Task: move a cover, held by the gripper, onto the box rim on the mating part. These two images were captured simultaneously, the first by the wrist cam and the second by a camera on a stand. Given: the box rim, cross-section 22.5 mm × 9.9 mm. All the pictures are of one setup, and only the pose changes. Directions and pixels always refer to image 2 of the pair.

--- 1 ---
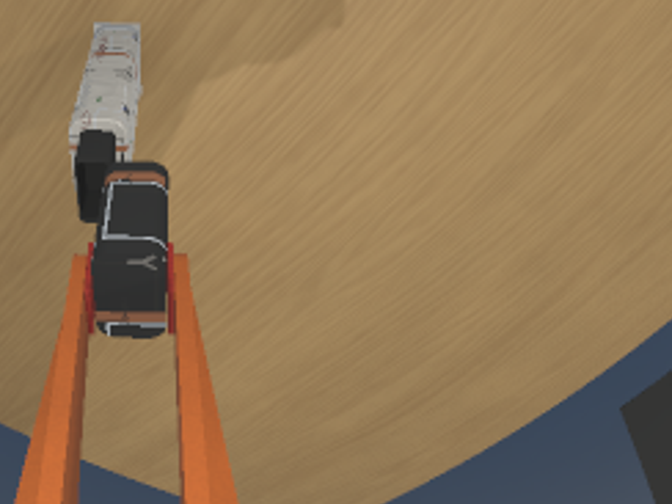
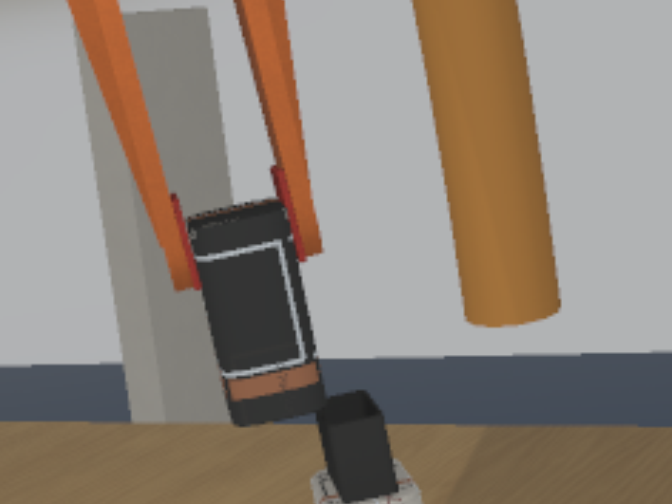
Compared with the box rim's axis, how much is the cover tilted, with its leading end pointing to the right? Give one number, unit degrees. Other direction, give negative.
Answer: 0
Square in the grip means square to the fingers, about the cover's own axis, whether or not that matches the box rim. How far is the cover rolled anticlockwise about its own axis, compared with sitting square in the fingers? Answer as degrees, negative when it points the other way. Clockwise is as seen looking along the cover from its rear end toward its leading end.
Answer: 0
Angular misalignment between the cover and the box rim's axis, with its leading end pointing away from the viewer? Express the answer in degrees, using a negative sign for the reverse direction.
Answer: 0
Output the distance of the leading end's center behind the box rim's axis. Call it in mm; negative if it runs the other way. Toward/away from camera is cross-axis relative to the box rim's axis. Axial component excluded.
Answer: 1

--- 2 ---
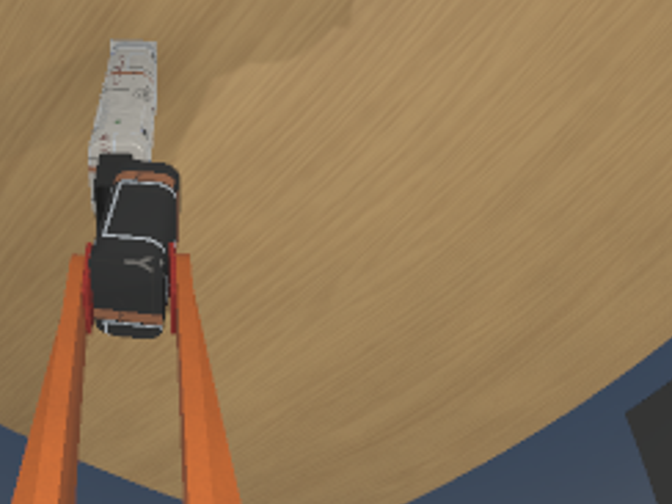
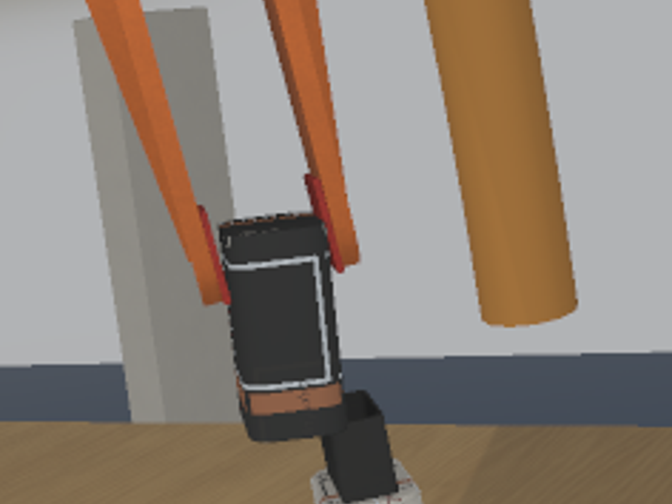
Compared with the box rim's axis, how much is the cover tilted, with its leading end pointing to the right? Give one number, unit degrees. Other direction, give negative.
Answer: -6
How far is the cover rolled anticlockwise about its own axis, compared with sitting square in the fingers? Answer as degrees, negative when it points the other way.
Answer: 0
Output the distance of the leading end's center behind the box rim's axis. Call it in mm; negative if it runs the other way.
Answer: -5

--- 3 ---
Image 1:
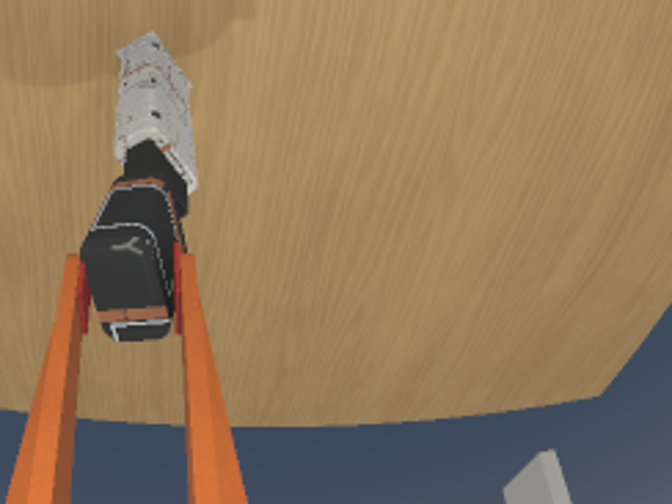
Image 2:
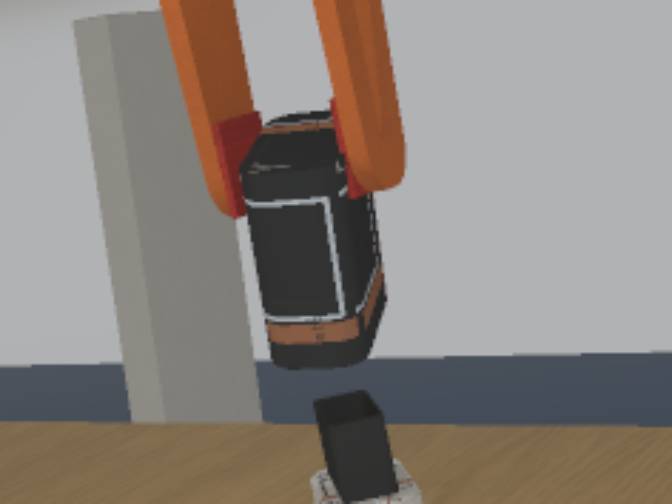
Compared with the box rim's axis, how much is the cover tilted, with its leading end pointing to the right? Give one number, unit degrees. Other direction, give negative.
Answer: -3
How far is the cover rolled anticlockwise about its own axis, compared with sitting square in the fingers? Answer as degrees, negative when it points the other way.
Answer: 12
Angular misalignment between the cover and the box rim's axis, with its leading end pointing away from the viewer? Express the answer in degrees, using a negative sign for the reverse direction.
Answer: 15
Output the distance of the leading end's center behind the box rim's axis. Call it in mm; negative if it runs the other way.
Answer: -4
